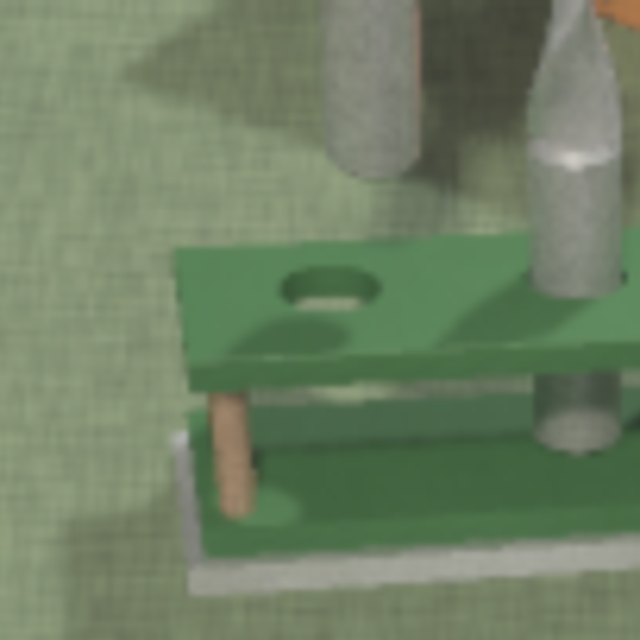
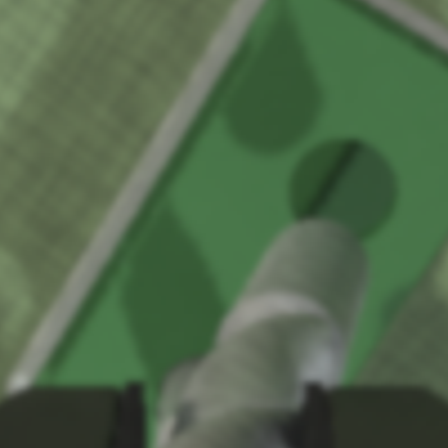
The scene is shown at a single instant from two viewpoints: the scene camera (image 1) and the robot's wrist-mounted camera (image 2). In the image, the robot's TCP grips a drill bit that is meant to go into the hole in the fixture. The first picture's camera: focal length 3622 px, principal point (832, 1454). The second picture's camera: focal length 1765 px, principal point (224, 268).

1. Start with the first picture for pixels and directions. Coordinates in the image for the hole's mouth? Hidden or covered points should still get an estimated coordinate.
(330, 288)
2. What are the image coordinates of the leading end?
(372, 158)
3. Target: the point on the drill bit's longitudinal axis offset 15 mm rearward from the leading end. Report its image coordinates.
(370, 57)
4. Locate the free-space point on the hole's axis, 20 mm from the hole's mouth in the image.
(321, 148)
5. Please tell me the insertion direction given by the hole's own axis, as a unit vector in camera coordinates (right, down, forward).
[-0.04, 0.73, 0.68]
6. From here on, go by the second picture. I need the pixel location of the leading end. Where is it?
(318, 269)
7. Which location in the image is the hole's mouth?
(342, 192)
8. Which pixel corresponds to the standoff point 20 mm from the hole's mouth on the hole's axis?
(353, 228)
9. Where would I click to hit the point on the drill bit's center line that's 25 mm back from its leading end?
(298, 314)
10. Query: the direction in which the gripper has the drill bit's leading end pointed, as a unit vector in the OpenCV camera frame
[0.14, -0.20, 0.97]
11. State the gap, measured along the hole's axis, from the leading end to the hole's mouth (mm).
18.6
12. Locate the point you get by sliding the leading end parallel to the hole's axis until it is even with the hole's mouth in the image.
(311, 232)
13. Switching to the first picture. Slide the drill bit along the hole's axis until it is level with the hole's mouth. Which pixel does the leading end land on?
(379, 288)
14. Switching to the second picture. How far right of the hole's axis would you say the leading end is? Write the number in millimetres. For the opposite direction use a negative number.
-4.1
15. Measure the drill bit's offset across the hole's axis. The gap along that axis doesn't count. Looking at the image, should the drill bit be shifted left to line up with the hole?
No
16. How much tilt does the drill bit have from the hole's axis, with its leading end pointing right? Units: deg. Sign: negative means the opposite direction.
8
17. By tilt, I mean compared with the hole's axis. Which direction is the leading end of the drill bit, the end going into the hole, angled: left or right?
right
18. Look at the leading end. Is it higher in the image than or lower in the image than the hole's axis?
lower
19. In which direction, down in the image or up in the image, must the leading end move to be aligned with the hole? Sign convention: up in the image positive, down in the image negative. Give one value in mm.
5.5
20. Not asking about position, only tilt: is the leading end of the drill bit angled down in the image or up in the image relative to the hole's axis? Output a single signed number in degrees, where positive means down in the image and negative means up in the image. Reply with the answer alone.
4
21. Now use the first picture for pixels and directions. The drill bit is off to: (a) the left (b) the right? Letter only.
b
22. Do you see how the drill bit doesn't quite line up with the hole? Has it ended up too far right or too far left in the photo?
It's ended up too far right.
